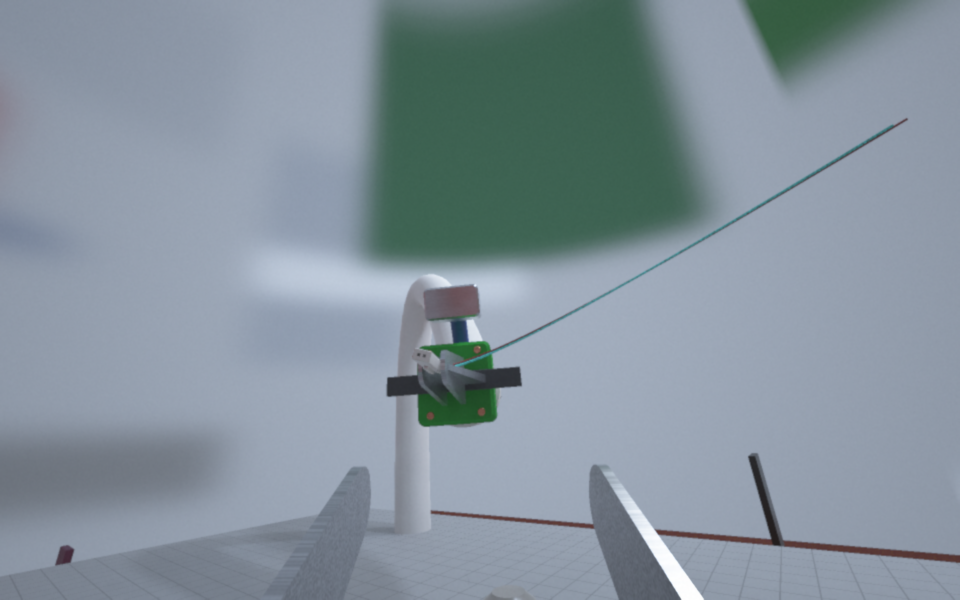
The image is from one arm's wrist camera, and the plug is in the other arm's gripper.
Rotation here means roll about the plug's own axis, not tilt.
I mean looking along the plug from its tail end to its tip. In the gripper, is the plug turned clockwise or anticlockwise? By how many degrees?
anticlockwise, 18°
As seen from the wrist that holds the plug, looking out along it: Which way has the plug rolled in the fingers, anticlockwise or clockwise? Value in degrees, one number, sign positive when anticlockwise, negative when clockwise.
18
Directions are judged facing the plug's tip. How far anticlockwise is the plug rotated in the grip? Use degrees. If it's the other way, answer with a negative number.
-18
